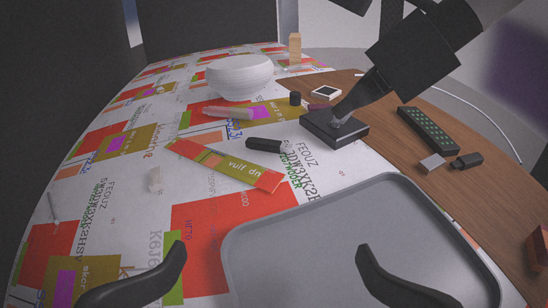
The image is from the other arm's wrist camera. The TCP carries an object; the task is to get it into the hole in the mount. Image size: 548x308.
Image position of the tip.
(334, 124)
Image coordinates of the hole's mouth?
(334, 124)
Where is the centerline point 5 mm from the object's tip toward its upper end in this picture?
(336, 121)
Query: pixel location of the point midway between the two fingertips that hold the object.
(338, 111)
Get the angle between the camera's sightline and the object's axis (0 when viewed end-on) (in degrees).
49 degrees
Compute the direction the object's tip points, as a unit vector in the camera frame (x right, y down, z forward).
[-0.26, 0.48, 0.84]
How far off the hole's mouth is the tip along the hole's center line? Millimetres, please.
3.5 mm
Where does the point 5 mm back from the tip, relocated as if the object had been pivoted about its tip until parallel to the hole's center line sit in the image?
(335, 120)
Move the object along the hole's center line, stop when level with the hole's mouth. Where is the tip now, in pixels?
(334, 127)
